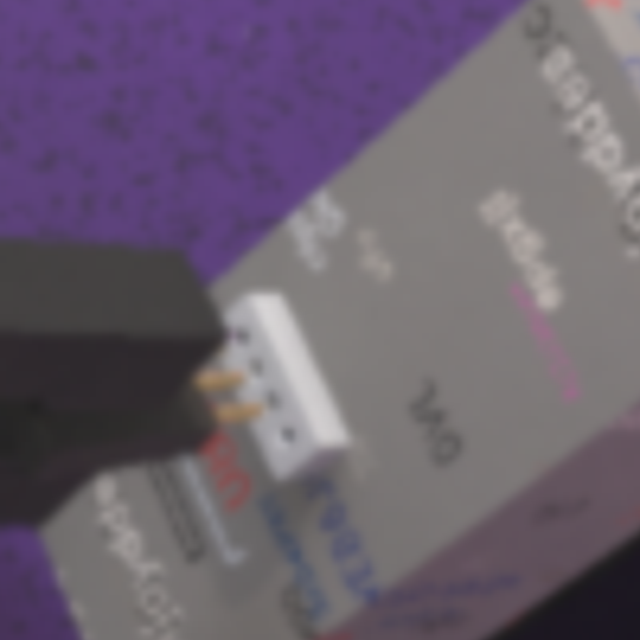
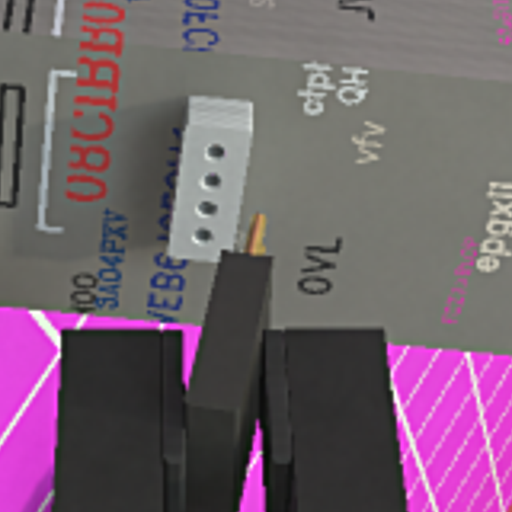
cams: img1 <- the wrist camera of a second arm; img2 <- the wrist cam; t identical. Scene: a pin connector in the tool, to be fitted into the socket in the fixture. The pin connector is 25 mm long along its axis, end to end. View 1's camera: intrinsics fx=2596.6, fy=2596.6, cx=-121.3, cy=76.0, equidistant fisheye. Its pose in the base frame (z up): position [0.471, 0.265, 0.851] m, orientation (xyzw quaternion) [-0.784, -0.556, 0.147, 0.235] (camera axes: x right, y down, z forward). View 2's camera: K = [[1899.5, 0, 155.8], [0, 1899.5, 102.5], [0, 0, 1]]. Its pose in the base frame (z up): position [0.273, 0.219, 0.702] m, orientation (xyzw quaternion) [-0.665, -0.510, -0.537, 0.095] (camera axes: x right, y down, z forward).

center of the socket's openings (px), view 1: (263, 387)
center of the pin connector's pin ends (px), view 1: (232, 362)
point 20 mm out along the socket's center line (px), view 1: (109, 391)
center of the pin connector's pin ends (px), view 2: (257, 262)
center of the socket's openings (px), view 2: (208, 195)
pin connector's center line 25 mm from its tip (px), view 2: (209, 469)
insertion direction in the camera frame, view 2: [0.04, -0.62, 0.79]
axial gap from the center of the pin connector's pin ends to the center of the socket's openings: 8.5 mm
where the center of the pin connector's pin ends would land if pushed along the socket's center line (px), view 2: (256, 201)
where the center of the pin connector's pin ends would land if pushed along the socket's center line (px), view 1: (295, 361)

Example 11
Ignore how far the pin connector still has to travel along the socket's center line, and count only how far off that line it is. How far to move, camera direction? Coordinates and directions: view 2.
0.6 mm toward the camera.

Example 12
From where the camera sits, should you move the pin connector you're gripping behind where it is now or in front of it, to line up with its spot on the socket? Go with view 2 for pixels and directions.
In front

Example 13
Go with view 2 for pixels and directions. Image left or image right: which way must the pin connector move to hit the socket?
Image left

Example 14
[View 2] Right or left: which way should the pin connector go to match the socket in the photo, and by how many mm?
Left, 4.5 mm

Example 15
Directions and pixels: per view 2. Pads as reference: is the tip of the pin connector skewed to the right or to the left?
right

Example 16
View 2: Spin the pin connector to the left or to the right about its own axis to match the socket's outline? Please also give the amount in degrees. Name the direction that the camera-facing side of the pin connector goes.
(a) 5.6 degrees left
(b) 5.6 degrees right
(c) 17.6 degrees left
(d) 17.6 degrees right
b

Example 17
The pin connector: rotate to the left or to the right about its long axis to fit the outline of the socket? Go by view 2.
right

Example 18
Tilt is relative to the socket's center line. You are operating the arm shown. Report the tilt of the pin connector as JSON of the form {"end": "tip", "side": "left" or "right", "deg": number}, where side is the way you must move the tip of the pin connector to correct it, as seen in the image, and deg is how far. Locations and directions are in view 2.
{"end": "tip", "side": "left", "deg": 9.1}

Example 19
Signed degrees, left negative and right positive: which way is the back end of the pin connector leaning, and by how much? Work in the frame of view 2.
-9.1°

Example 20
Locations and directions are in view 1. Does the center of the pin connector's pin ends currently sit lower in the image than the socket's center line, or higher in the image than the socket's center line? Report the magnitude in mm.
higher, 2.3 mm

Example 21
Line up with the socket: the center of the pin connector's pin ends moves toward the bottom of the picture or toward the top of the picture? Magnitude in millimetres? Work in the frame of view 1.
down, 2.3 mm

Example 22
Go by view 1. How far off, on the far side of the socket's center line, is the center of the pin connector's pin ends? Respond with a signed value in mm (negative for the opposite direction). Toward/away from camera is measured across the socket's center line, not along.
-4.0

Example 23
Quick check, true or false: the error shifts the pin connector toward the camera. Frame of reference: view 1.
True
